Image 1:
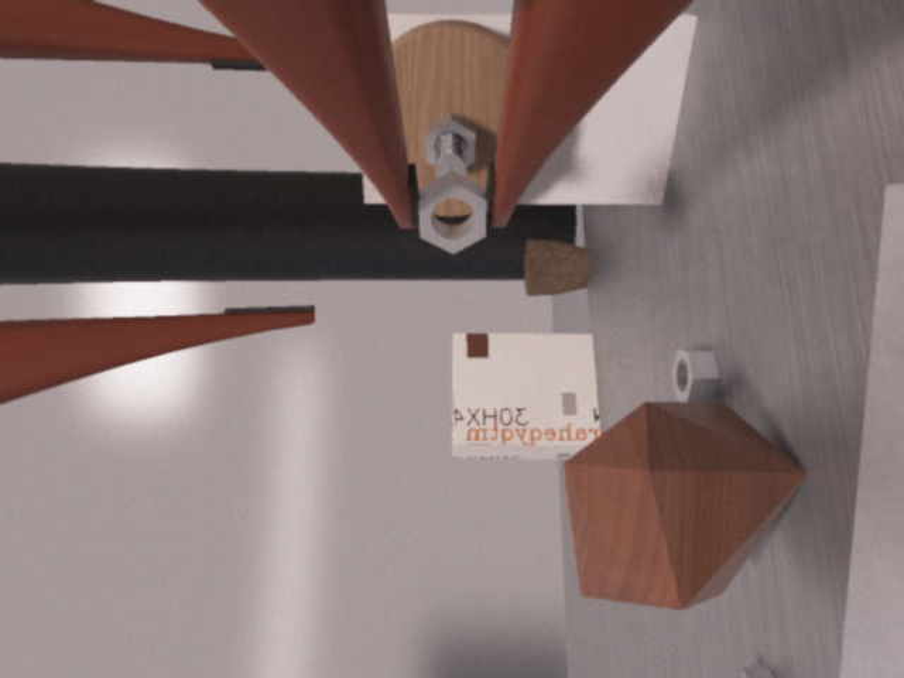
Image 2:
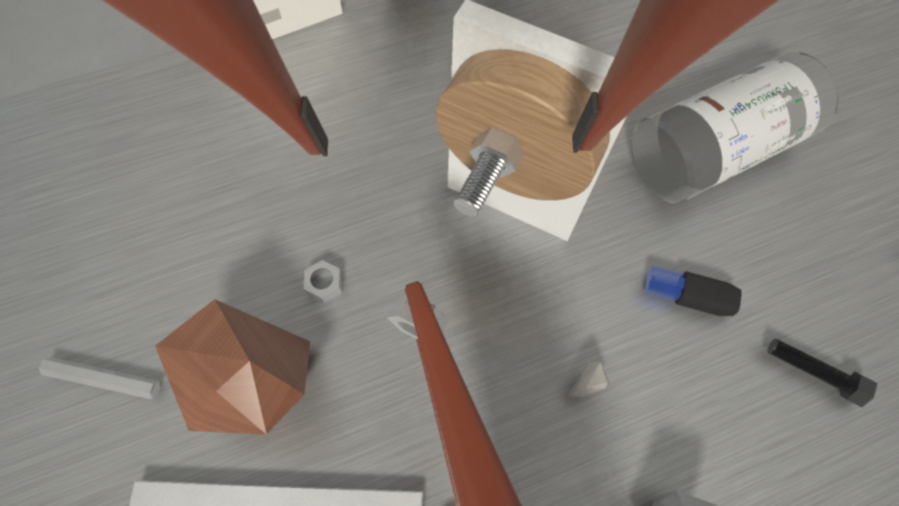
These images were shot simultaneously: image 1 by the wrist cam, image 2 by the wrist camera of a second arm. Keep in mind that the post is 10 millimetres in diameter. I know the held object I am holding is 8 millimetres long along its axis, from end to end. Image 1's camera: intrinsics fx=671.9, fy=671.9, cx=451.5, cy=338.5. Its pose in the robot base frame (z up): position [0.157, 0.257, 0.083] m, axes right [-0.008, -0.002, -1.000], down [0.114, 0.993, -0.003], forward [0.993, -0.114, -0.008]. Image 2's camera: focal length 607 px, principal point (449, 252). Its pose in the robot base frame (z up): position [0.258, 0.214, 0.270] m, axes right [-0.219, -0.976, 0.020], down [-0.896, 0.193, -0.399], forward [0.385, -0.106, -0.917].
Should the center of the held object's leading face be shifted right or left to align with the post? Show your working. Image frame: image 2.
Leading end at (424, 307), post at (465, 208)
Gap along the axis ≈ 38.6 mm
Pushed straight on, it lands at (475, 213)
Its miss has a component of 11.0 px right
Scale that way ≈ 2.86 px/mm
Offset = 11.0 / 2.86 = 3.8 mm
Answer: left

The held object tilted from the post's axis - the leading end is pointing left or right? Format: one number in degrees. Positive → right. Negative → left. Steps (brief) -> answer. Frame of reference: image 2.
Leading end at (424, 307)
10 mm back along its center line: (409, 334)
If it were straight, that would be at (409, 334)
The difference has a component of 0.0 px right
At about 3.13 px/mm, that's 0.0 / 3.13 = 0.0 mm
Its tail end leans asin(0.0 / 10) = 0° that way
Answer: 0
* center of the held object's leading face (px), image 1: (452, 205)
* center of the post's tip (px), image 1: (450, 169)
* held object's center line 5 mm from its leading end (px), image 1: (452, 213)
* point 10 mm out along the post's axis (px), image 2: (452, 231)
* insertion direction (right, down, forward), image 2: [0.45, -0.82, 0.36]
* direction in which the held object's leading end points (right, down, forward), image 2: [0.45, -0.82, 0.36]
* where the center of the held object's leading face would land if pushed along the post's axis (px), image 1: (451, 157)
